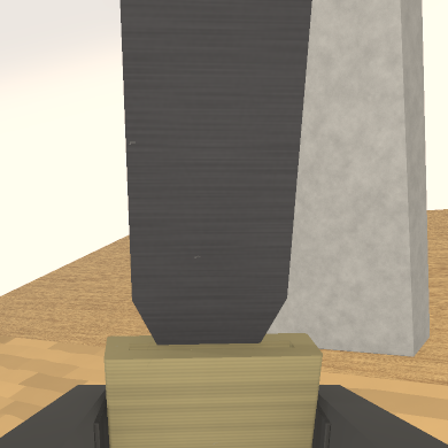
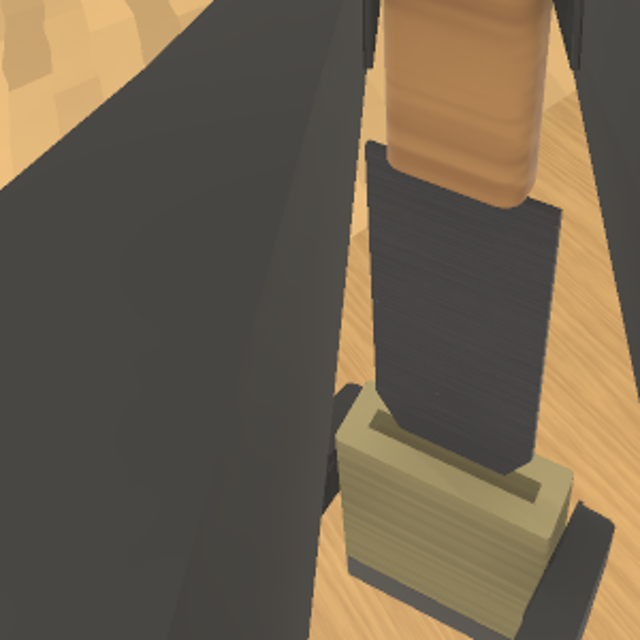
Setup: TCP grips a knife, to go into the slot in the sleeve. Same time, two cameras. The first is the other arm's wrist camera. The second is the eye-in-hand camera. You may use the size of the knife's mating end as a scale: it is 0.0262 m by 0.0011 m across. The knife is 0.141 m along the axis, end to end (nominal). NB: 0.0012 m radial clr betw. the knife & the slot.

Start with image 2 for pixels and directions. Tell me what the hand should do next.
It's lined up and straight, so push it straight in.
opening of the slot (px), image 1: [211, 345]
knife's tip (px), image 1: [208, 343]
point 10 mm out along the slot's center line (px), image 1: [213, 288]
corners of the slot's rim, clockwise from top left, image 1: [129, 343], [290, 340], [294, 347], [128, 350]
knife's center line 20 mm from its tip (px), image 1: [211, 224]
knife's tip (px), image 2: [452, 450]
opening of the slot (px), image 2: [453, 454]
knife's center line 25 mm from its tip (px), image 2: [455, 357]
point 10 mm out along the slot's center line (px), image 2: [454, 420]
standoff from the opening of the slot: 0.2 mm
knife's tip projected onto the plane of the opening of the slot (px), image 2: [452, 450]
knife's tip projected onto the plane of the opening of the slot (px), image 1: [208, 344]
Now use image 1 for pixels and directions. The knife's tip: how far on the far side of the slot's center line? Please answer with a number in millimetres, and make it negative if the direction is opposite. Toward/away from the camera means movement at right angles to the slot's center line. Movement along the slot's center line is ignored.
0.5
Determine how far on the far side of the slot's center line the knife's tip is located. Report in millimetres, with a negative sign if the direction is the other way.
0.5
